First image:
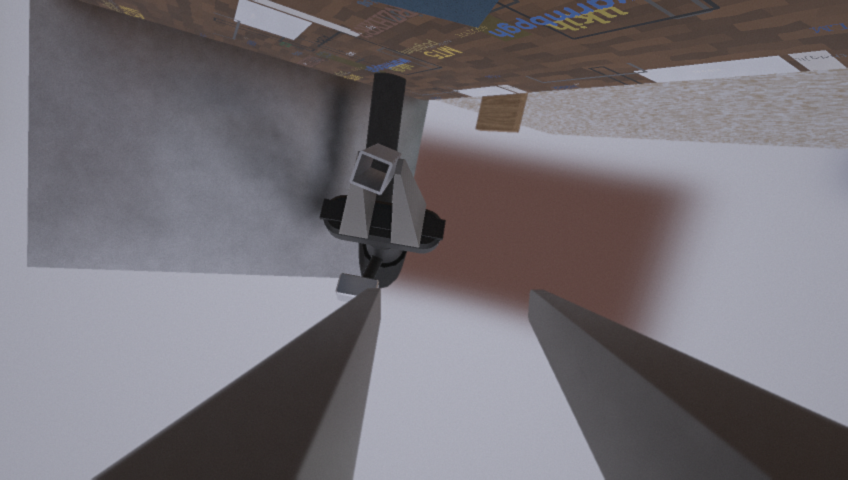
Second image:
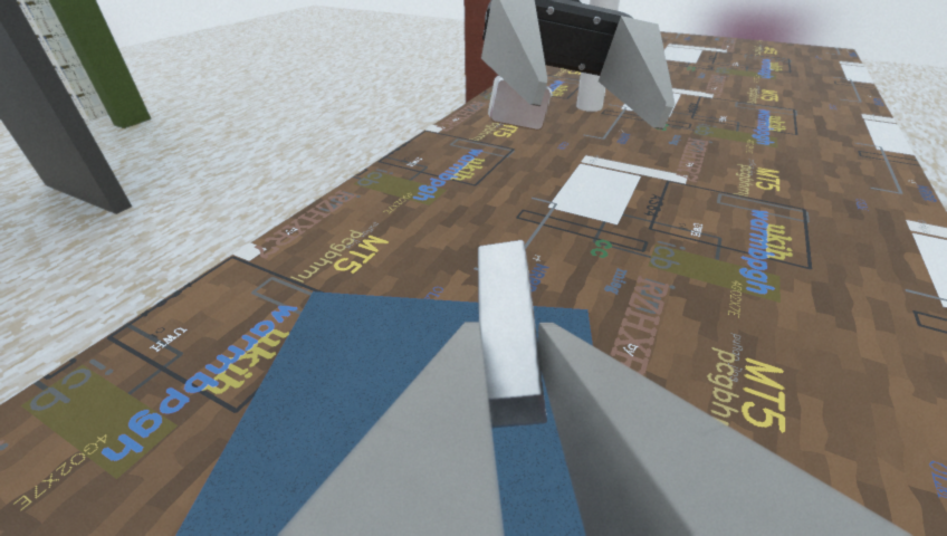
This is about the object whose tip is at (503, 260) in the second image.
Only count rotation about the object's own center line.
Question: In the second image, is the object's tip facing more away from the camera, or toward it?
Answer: away

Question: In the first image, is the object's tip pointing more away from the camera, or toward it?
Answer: toward

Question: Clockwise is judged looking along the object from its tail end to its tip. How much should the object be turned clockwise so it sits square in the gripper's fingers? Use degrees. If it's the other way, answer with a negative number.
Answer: 12

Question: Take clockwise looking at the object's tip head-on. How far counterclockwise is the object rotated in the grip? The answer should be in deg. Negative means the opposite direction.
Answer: -12
